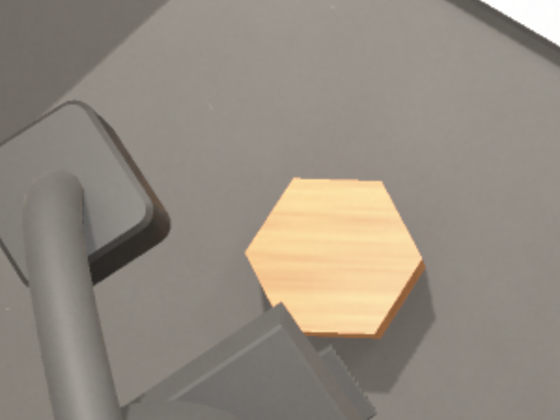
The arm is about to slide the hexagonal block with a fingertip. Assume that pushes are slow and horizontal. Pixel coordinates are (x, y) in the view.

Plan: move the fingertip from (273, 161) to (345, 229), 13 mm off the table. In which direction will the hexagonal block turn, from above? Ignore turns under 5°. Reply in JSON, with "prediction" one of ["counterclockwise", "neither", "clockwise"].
{"prediction": "clockwise"}
